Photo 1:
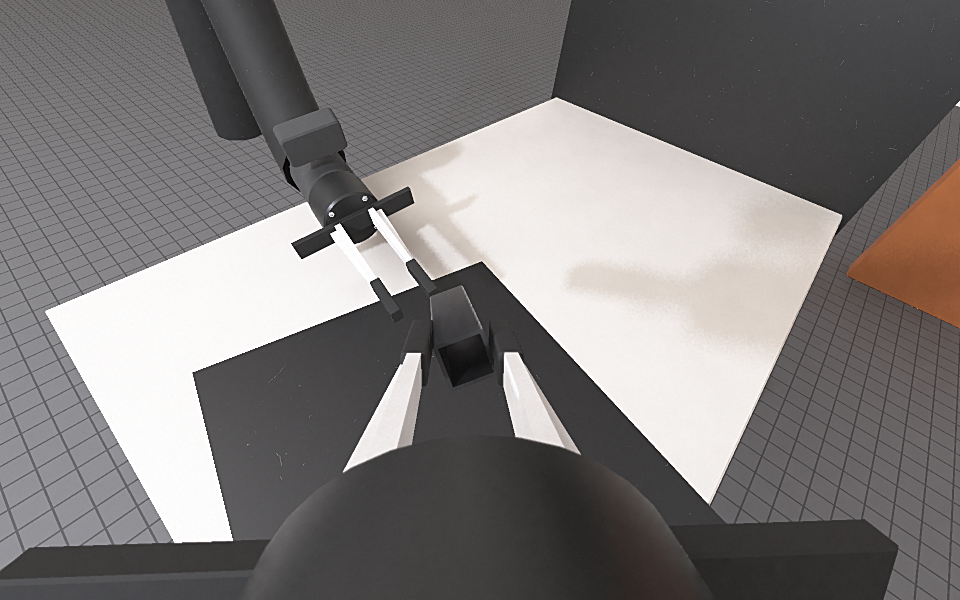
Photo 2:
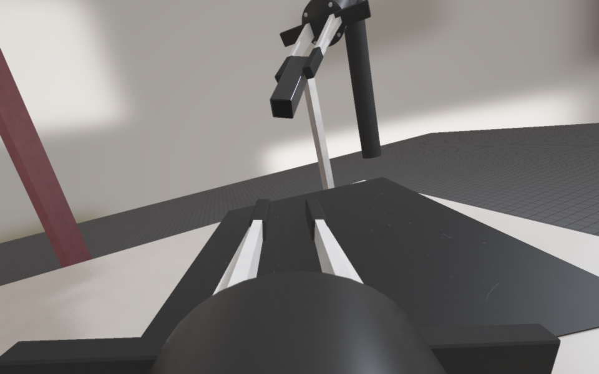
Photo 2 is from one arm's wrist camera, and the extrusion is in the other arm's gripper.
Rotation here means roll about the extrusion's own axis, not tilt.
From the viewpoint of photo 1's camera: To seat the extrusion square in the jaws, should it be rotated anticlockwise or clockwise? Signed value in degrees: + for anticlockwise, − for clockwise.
-20
